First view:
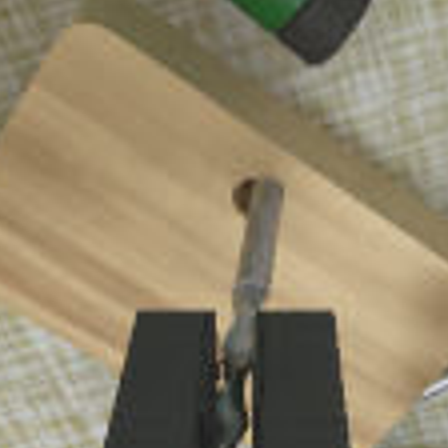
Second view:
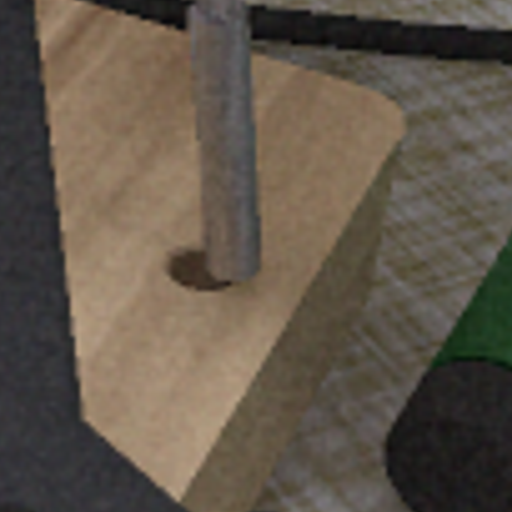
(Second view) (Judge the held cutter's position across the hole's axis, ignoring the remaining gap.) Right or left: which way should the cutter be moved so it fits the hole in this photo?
left
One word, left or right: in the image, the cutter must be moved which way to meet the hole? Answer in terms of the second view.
left
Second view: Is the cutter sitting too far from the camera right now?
No
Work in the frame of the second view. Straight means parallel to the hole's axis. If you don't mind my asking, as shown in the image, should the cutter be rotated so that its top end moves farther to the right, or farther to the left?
Its top end should move 10.1° farther to the right.
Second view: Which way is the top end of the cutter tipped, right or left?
It's tipped left.
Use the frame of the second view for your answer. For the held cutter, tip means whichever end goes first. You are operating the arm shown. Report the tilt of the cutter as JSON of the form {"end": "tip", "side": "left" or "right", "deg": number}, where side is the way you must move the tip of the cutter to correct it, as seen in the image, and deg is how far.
{"end": "tip", "side": "left", "deg": 10.1}
